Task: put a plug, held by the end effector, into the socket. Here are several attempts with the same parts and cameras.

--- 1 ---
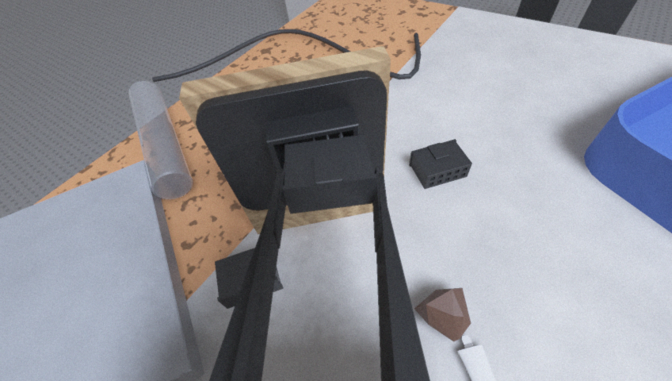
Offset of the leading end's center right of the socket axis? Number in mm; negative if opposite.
4.2
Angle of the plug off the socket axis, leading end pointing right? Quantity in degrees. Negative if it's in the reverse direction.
4
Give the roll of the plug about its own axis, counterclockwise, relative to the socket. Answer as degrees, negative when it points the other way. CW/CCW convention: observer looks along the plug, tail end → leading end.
-1
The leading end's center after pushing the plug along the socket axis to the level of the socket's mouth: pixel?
[325, 149]
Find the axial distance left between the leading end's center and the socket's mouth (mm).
1.7 mm

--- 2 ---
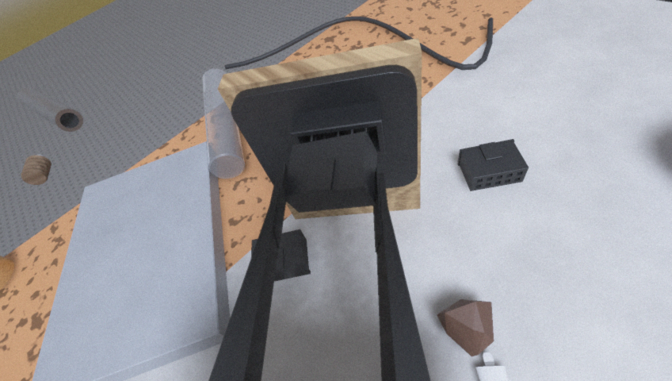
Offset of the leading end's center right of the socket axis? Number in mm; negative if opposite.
-2.0
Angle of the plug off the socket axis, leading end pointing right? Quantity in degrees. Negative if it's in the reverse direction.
4
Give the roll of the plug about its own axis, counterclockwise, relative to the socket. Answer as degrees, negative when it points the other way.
11
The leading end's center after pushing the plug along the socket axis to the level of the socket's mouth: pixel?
[335, 141]
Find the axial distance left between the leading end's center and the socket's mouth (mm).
4.2 mm

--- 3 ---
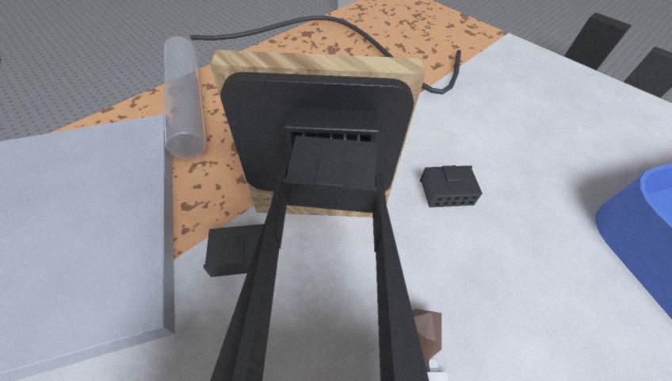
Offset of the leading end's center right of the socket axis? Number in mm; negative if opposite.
2.1
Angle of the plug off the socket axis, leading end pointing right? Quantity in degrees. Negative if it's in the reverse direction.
4
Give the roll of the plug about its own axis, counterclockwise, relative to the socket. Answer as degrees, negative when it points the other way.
0
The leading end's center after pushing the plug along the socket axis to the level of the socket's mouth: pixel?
[335, 146]
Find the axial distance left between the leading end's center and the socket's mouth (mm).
2.4 mm

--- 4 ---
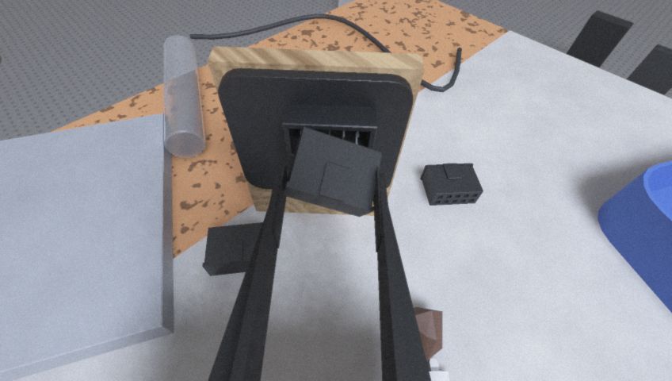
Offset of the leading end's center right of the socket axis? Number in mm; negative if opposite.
4.1
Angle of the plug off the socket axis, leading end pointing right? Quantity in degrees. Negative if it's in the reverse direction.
10
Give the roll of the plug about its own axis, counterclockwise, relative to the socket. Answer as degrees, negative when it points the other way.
-17
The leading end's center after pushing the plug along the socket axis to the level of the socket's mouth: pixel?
[339, 139]
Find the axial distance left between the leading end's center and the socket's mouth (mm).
3.8 mm
